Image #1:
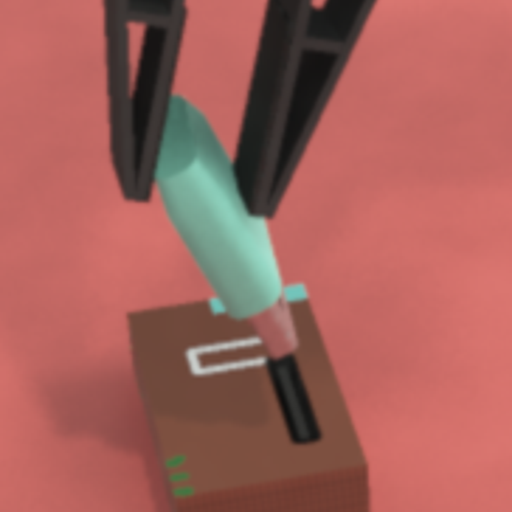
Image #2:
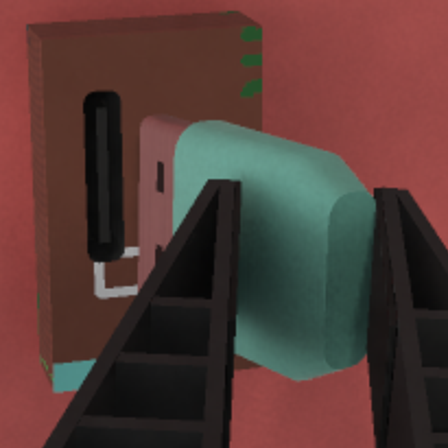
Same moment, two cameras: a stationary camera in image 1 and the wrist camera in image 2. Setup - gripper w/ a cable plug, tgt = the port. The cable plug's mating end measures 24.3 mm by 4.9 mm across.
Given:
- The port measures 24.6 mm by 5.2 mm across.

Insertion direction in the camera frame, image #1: [0.05, 0.78, 0.62]
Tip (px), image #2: (153, 207)

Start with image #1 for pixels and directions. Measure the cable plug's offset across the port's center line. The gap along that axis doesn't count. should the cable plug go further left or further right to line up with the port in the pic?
further right

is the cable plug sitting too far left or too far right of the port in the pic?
too far left
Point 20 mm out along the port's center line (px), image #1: (285, 298)
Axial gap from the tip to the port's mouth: 19.4 mm
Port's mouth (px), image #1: (292, 397)
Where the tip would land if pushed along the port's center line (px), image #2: (120, 167)

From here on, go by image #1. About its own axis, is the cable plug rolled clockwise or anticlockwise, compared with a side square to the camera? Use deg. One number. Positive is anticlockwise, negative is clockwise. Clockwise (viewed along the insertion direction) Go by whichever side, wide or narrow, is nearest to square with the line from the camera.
-10.6
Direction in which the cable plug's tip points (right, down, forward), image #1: [0.40, 0.65, 0.64]
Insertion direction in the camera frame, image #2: [-0.29, -0.25, 0.93]

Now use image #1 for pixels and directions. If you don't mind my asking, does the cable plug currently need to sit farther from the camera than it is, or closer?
farther

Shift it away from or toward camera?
Away

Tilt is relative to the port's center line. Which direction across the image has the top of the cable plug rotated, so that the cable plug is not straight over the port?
Left

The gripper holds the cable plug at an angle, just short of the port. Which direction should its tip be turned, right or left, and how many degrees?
Left, 21.2 degrees
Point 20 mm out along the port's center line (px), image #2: (137, 220)
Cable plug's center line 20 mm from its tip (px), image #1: (219, 219)
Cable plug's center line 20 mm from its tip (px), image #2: (251, 244)
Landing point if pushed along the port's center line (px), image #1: (280, 404)
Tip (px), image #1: (273, 308)

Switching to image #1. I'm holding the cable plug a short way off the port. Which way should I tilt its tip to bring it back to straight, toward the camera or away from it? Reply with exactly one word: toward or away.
toward

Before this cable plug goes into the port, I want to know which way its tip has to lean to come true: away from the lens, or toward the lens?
Toward the lens
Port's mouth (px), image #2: (104, 177)

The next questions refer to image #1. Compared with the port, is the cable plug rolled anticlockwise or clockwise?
Clockwise

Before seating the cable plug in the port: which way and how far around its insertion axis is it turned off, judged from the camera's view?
clockwise 3.0°

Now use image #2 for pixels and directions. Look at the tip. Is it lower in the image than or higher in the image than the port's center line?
Higher

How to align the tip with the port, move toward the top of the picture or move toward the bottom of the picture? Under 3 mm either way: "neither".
neither
